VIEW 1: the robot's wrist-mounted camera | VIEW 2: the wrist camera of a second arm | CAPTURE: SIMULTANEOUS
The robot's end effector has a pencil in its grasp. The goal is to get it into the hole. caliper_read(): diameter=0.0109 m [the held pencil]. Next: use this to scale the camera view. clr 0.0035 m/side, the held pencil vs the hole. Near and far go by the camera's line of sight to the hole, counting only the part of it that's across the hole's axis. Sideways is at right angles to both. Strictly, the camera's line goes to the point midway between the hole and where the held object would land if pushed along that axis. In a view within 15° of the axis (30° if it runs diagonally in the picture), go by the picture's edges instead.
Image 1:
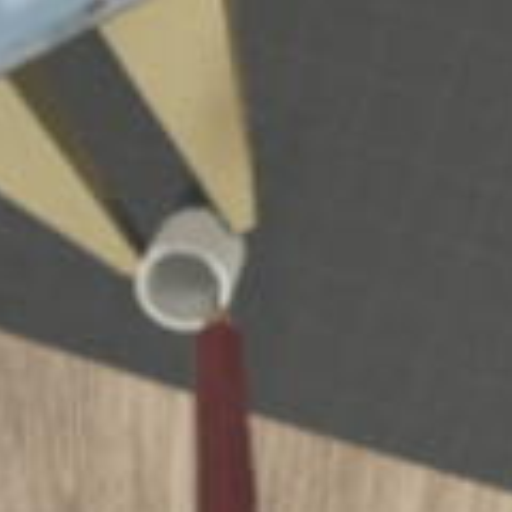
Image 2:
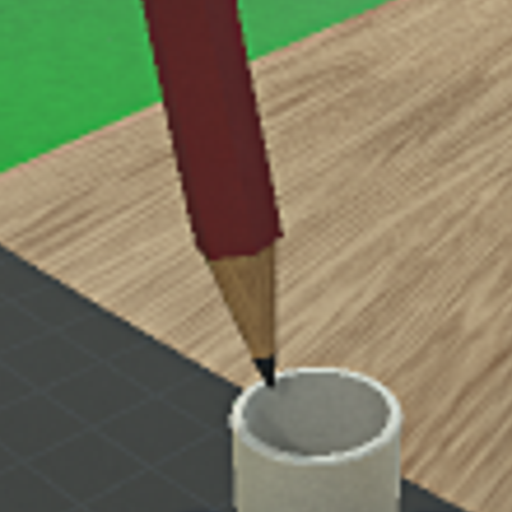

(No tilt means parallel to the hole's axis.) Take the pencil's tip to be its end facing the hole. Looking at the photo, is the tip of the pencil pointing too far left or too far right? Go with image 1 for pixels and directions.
It's pointing too far left.
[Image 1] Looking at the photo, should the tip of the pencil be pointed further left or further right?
It should be pointed further right.
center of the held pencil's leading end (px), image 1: (215, 298)
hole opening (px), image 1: (182, 288)
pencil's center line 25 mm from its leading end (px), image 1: (218, 355)
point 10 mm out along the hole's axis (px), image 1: (172, 308)
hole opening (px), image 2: (316, 411)
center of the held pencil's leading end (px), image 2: (271, 386)
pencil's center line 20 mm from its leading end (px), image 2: (239, 241)
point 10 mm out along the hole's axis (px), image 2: (315, 342)
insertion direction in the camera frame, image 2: [0.01, 0.94, 0.34]
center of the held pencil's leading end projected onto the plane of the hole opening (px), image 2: (271, 388)
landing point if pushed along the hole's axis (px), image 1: (215, 298)
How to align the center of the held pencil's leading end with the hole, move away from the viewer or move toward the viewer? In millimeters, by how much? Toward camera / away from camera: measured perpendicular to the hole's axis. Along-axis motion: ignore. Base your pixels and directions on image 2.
toward, 5 mm
